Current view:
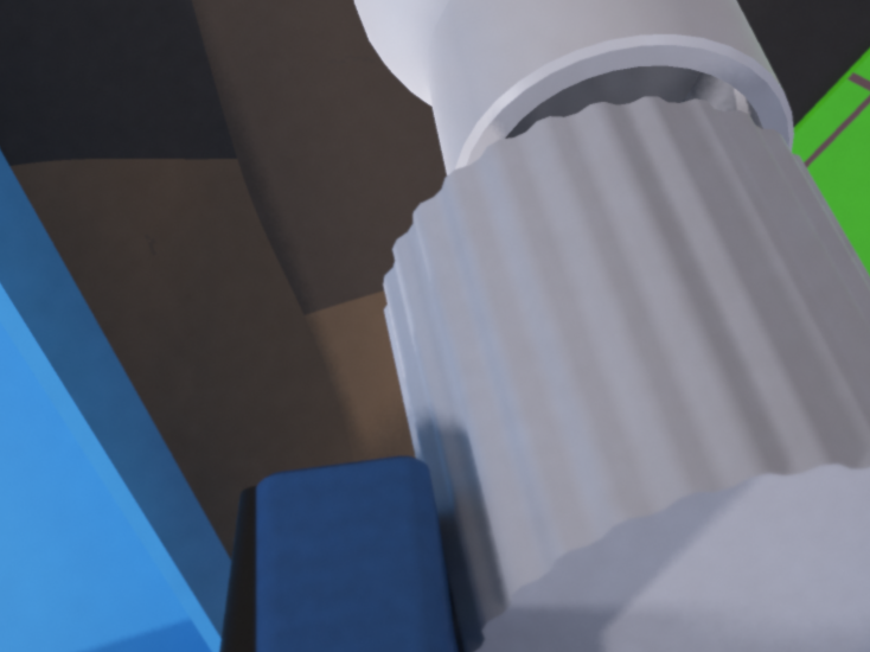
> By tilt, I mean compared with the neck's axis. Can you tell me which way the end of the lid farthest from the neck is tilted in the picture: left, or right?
Right
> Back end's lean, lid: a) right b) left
a
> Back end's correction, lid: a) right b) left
b
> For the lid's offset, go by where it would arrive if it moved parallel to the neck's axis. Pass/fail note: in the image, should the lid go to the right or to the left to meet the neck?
To the right
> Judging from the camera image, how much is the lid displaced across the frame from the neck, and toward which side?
3.8 mm toward the left
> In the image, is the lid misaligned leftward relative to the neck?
Yes
